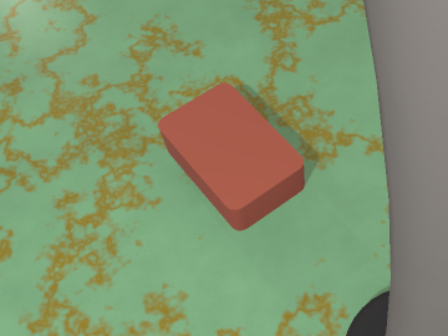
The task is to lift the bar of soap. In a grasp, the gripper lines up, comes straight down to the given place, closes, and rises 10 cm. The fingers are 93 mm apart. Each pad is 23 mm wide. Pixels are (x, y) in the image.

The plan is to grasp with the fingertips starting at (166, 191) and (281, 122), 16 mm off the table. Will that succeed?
Yes
